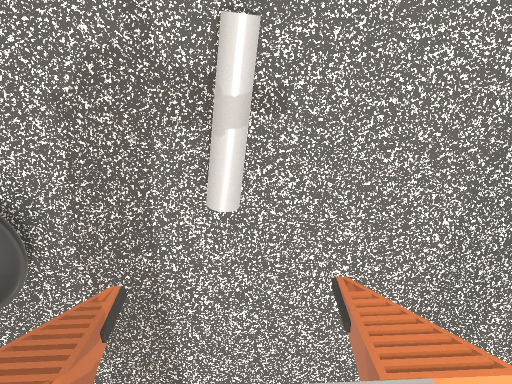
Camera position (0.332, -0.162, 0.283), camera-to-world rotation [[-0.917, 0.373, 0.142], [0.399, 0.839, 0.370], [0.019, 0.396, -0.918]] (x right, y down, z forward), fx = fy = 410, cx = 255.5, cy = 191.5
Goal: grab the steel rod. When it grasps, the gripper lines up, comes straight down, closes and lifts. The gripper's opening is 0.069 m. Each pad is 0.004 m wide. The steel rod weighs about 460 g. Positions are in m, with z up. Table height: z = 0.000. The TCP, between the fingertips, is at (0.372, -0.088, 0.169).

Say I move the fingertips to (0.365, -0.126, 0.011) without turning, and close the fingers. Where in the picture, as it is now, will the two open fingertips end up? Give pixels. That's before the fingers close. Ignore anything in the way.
(170, 93) and (276, 89)

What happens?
It's held firmly, and lifts cleanly.

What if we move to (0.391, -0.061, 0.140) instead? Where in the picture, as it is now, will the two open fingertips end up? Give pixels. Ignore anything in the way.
(137, 311) and (298, 304)

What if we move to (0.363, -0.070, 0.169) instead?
(176, 320) and (373, 312)
